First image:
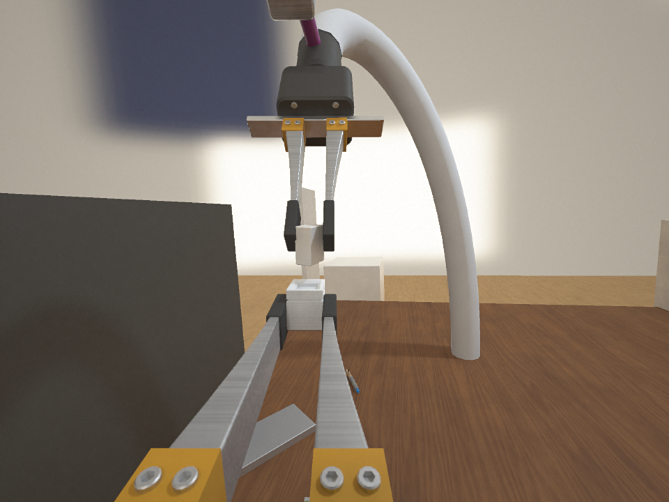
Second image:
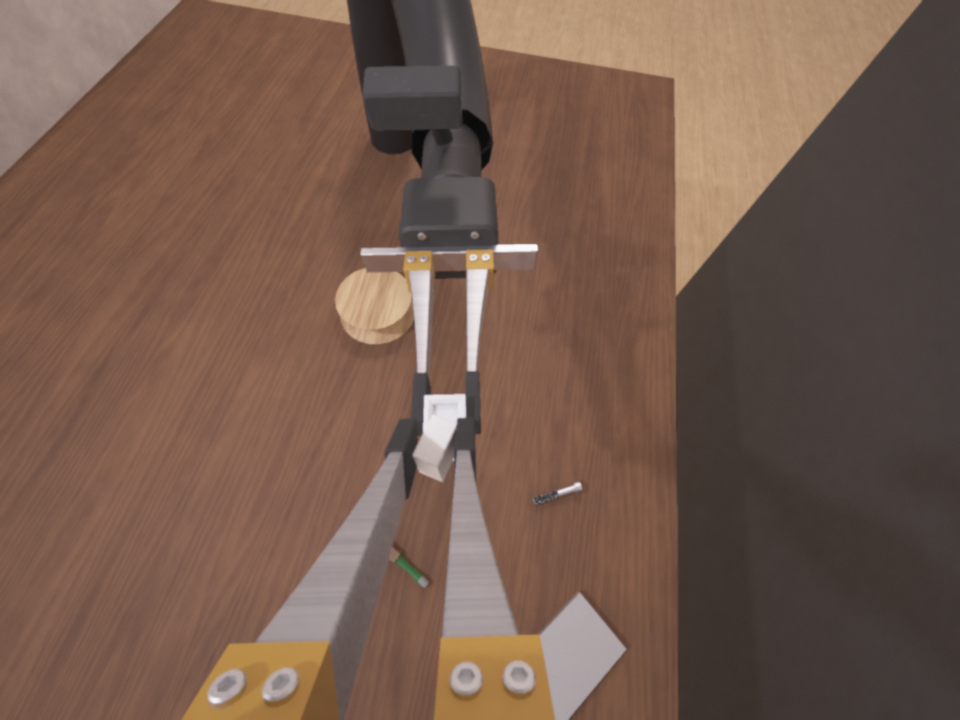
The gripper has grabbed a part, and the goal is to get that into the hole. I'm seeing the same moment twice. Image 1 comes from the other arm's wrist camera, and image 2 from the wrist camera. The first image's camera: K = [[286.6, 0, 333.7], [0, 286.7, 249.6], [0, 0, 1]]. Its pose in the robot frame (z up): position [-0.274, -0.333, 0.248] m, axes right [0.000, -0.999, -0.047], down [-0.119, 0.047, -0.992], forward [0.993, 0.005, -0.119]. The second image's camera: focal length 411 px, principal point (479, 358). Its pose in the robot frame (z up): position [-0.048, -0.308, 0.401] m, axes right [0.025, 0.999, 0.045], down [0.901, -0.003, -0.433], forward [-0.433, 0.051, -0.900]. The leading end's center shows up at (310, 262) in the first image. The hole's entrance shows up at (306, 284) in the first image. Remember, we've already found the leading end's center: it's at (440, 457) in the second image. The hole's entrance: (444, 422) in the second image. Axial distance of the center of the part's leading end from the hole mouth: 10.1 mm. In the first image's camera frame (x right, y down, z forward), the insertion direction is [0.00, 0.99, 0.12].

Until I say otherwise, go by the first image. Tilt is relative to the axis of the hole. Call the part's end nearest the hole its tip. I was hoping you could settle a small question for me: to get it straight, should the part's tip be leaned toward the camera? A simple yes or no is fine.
Yes

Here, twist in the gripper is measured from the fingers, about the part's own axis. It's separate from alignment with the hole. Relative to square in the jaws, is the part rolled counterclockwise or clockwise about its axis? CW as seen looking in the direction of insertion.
clockwise

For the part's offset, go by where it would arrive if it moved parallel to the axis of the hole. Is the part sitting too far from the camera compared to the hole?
Yes

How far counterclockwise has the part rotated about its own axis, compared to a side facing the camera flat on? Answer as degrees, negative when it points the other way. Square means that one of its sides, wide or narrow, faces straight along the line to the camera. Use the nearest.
-29

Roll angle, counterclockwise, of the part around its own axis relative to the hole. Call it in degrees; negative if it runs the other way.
-24

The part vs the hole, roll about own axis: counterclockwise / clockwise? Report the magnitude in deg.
clockwise, 24°

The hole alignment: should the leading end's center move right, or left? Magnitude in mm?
left, 2 mm
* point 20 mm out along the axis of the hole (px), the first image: (306, 251)
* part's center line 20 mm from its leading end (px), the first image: (310, 232)
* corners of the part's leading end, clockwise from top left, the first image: (296, 264), (310, 259), (323, 260), (310, 266)
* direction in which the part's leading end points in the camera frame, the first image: [0.00, 0.98, 0.18]
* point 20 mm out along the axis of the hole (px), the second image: (440, 409)
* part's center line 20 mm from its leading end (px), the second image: (436, 443)
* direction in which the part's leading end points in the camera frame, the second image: [0.01, 0.49, 0.87]
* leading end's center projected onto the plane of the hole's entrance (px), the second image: (442, 462)
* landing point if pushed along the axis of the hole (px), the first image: (310, 277)
